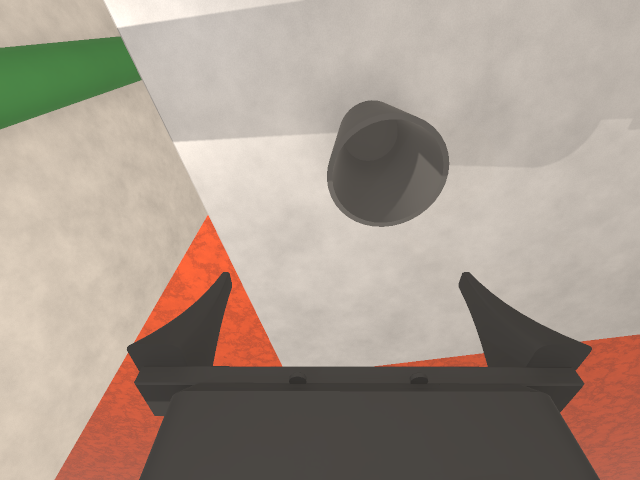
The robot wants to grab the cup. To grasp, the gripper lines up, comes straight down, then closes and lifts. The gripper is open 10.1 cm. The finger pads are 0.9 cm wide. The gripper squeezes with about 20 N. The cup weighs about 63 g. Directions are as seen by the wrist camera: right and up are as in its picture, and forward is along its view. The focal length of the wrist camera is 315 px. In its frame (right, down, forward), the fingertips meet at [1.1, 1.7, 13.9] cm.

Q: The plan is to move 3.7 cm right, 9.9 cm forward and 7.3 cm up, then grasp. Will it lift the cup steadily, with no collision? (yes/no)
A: yes
